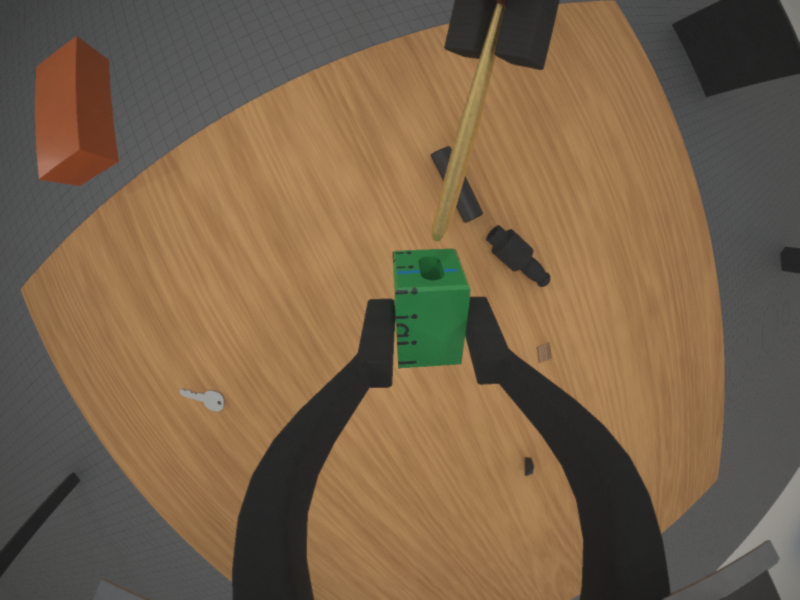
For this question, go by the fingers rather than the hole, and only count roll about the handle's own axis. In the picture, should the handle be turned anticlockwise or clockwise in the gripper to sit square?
clockwise

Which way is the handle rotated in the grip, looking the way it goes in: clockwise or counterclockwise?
counterclockwise

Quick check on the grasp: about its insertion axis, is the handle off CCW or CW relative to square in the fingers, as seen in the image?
CCW

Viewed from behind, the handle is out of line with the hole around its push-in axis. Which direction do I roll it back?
Counterclockwise

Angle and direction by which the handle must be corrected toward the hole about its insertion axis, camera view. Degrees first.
23.8° counterclockwise

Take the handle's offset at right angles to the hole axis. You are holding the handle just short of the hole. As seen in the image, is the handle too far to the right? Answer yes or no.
Yes

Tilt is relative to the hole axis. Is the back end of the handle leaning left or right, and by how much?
Right, 12.2°

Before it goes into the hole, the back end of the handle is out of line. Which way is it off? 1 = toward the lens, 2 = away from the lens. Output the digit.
1

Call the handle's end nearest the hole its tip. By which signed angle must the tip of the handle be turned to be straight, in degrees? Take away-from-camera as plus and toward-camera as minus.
-2.1°

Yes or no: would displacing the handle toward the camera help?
No
